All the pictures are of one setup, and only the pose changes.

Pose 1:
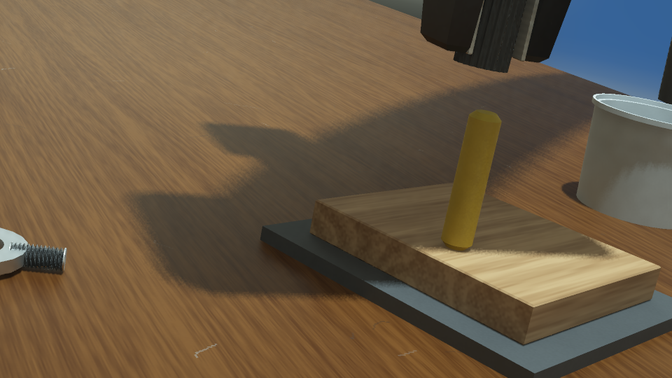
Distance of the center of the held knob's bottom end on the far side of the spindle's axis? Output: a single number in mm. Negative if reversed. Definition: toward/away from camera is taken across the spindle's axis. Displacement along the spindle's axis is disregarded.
6
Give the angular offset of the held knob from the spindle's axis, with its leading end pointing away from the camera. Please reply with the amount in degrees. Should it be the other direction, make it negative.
-3
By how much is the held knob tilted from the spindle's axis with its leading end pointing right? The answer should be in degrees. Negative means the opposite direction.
-1

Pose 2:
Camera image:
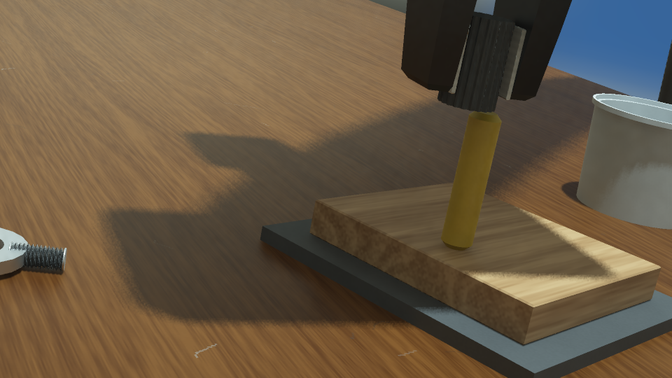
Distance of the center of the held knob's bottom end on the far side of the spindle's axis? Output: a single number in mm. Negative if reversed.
-9
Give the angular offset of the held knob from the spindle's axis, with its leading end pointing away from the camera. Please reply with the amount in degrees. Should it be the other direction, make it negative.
0
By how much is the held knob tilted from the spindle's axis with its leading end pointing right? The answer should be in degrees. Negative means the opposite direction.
0
